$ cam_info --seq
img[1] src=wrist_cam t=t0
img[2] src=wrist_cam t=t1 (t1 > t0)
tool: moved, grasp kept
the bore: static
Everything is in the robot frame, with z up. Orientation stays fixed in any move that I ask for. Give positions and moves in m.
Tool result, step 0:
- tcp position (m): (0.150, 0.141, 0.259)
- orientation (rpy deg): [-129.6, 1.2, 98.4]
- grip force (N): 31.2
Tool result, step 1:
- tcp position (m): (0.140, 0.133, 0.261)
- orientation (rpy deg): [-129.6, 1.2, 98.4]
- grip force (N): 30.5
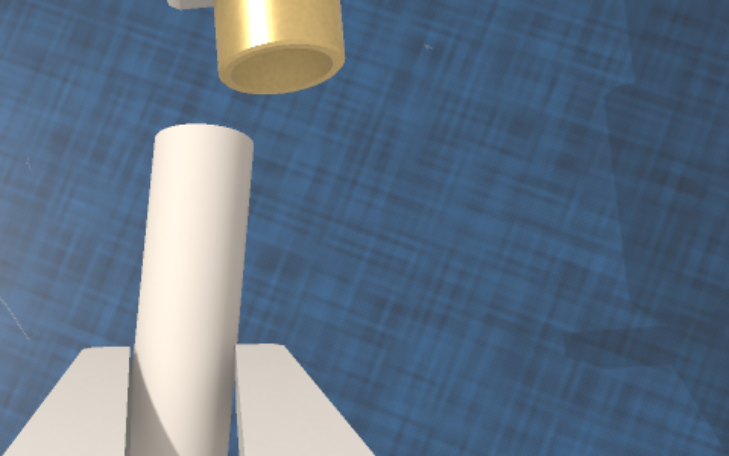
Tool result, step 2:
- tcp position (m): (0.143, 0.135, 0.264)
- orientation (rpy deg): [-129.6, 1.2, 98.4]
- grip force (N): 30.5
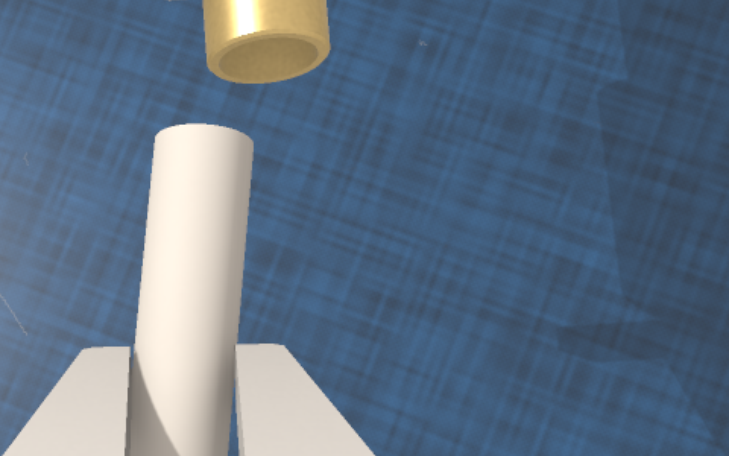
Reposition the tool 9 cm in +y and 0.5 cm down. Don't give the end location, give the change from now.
(0.000, 0.090, -0.005)

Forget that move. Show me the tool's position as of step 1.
(0.140, 0.133, 0.261)
